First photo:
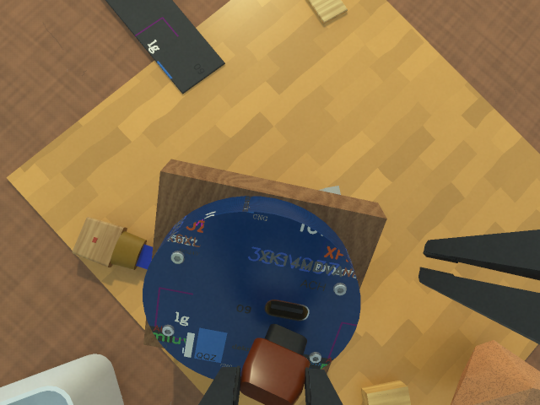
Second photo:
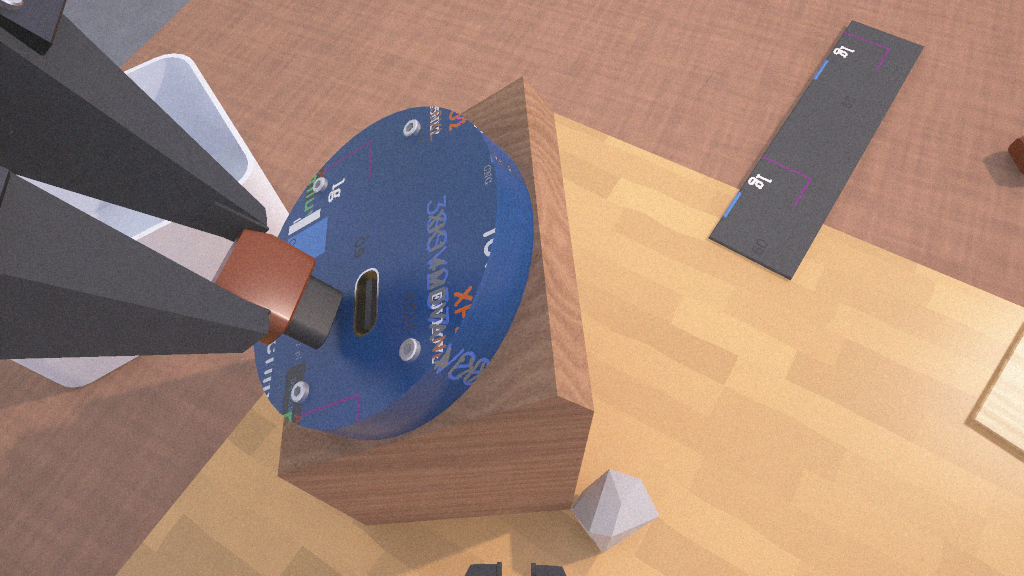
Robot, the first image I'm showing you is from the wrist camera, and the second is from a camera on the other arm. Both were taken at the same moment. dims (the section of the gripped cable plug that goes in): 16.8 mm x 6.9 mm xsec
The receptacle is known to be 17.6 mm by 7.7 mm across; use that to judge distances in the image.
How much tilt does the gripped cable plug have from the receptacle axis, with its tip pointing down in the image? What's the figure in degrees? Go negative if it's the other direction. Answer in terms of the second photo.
+5

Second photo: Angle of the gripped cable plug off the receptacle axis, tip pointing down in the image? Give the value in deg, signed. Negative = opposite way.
+5

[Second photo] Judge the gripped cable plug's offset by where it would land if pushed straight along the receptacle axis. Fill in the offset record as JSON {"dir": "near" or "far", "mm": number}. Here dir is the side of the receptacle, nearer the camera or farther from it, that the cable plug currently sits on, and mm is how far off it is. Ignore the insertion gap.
{"dir": "far", "mm": 7}

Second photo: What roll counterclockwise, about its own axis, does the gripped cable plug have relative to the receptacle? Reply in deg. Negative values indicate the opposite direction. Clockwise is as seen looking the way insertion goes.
-2

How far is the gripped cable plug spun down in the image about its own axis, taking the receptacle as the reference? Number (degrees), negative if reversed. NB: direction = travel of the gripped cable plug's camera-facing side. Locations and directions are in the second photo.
+2

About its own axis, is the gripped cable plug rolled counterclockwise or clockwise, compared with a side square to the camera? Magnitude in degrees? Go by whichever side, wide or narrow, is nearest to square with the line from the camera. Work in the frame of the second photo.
counterclockwise, 32°

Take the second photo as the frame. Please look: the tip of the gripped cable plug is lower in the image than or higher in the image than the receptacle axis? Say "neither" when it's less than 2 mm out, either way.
lower

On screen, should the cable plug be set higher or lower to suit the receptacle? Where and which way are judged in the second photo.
higher

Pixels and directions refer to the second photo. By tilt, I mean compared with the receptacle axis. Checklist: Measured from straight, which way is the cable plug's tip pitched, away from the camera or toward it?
The tip is pitched 20° toward the camera.

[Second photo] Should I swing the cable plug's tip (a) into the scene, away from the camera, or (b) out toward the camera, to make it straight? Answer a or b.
a

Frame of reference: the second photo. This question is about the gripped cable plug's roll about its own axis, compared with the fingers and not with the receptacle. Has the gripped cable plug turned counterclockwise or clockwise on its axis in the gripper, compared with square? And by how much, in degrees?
clockwise, 12°
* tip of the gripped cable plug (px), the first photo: [288, 334]
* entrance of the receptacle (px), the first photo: [286, 310]
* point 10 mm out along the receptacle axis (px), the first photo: [287, 327]
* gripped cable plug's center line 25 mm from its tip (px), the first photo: [268, 389]
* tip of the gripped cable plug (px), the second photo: [330, 320]
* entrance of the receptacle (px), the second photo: [365, 301]
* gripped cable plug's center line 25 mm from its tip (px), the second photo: [235, 271]
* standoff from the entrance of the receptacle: 3 mm
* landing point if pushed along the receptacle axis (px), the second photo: [338, 323]
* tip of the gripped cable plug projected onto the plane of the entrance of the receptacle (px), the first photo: [288, 329]

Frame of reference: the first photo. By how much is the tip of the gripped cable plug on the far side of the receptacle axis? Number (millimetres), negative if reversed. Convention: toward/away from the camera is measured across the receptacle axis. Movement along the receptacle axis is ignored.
+10

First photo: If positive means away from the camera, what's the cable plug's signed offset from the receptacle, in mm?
+10 mm
